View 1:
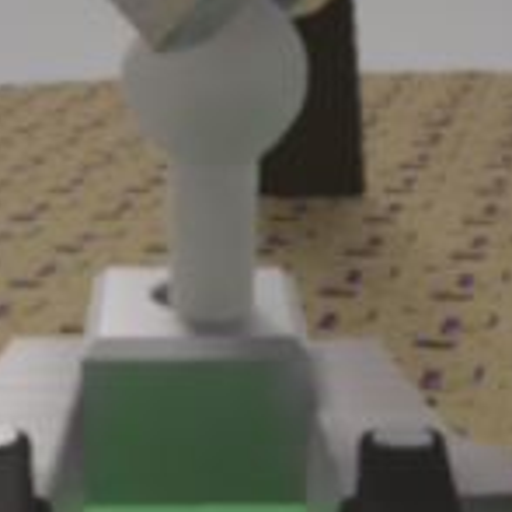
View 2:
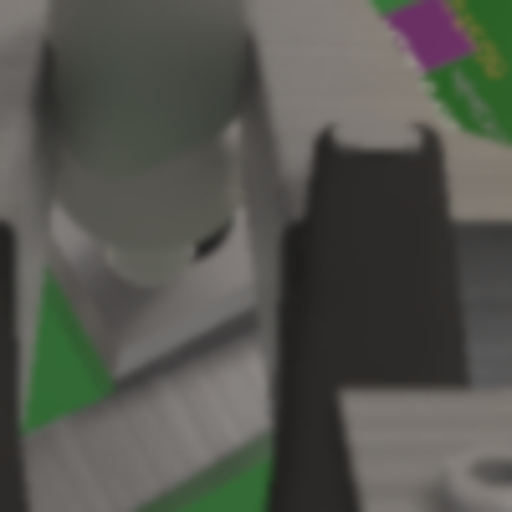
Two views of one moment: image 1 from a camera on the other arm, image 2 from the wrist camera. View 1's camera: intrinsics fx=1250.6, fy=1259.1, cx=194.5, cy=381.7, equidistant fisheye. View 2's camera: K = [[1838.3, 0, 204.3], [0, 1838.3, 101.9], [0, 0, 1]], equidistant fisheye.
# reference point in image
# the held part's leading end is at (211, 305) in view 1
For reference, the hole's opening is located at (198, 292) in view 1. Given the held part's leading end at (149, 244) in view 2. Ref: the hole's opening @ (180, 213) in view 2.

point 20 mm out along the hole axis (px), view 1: (198, 91)
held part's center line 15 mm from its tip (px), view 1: (213, 152)
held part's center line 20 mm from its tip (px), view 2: (149, 156)
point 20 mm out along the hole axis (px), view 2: (184, 122)
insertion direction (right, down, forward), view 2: [-0.03, 0.41, 0.91]
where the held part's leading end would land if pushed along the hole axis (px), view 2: (149, 244)
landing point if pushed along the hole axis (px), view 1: (211, 307)
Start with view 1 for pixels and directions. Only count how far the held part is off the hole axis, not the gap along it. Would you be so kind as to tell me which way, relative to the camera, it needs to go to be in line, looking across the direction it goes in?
Away from the camera
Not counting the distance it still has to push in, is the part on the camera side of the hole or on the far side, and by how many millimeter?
On the camera side, 3.8 mm.
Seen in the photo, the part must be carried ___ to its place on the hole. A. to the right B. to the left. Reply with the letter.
B
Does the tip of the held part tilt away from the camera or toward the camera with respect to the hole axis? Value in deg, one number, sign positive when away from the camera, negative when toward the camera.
0
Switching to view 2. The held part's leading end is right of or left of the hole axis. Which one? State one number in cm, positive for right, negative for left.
-0.27
